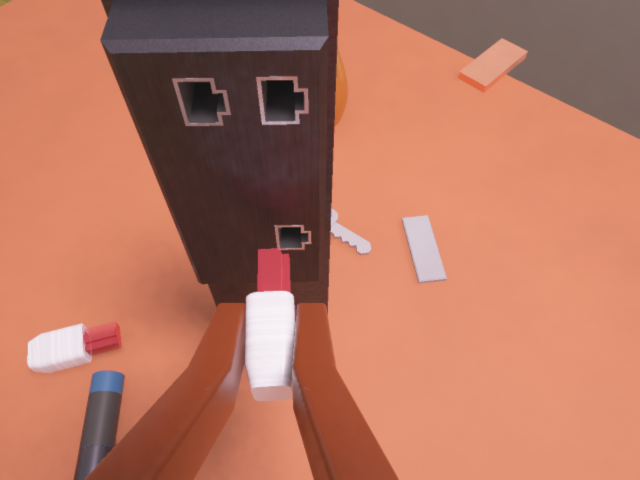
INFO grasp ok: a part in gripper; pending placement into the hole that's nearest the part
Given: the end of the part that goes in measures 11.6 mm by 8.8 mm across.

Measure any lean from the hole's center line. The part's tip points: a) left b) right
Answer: a
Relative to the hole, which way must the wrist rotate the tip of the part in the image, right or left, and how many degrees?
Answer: Right, 2 degrees
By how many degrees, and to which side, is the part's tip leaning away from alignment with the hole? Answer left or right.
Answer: 2 degrees, left
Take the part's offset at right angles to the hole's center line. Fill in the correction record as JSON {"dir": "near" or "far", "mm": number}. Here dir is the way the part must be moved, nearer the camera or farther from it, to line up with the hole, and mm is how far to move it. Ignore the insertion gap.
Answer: {"dir": "far", "mm": 3}
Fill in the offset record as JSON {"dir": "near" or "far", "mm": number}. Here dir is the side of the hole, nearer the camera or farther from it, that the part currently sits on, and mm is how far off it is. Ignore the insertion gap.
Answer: {"dir": "near", "mm": 3}
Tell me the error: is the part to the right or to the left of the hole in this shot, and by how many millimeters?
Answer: To the left, 6 millimeters
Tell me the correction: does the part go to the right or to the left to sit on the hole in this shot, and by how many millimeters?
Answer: To the right, 6 millimeters
